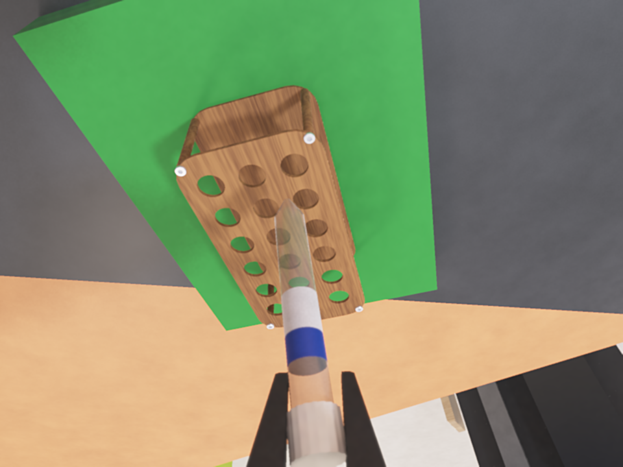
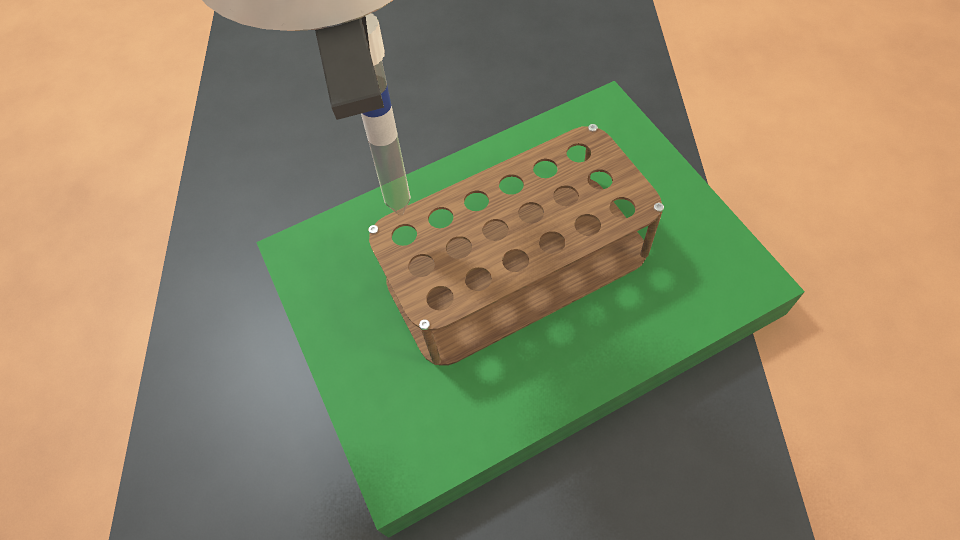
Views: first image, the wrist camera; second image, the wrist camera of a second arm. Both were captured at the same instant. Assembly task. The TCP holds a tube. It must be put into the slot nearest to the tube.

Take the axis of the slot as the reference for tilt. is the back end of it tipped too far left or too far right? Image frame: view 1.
right

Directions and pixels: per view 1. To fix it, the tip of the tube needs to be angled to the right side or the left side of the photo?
It needs to be angled to the right side.

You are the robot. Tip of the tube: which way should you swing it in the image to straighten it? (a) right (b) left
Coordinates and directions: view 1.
a

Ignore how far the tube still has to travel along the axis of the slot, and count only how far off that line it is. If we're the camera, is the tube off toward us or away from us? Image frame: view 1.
away from us

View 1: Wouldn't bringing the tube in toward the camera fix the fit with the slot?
Yes

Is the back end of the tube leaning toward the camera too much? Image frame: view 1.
No

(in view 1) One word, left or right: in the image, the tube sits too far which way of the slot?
left

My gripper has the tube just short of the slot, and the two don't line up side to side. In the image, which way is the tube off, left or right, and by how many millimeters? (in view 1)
Left, 4.0 mm

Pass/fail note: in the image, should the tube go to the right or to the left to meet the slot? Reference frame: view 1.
To the right
